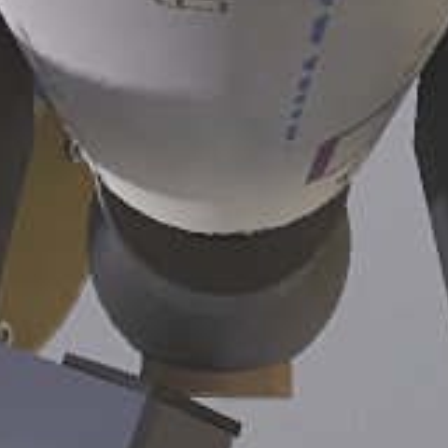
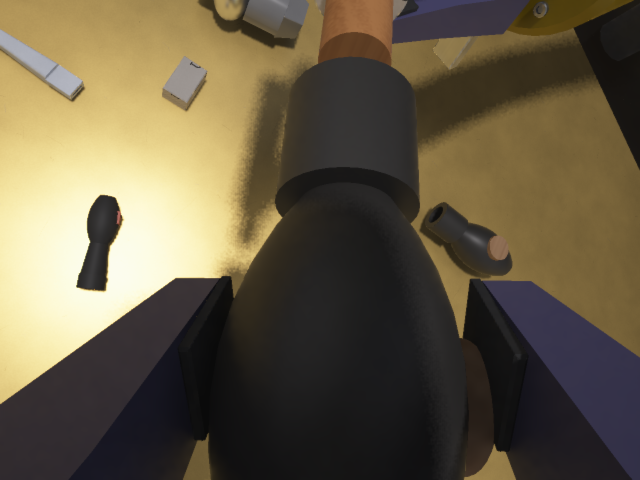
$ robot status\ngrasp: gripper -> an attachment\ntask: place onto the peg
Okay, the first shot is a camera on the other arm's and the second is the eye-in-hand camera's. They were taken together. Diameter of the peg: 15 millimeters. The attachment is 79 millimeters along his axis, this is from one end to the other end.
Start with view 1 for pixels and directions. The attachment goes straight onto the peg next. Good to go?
Yes. It's lined up and straight, so slide it straight on.
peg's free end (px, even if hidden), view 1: (222, 129)
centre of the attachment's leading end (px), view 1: (222, 156)
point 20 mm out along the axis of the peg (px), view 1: (222, 170)
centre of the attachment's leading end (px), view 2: (351, 107)
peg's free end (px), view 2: (354, 64)
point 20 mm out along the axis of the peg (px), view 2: (347, 142)
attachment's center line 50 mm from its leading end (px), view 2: (338, 378)
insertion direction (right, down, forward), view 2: [0.10, -0.90, 0.43]
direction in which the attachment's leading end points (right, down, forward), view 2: [0.07, -0.90, 0.43]
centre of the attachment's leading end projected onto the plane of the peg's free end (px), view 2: (354, 64)
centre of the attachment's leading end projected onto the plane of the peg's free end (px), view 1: (222, 131)
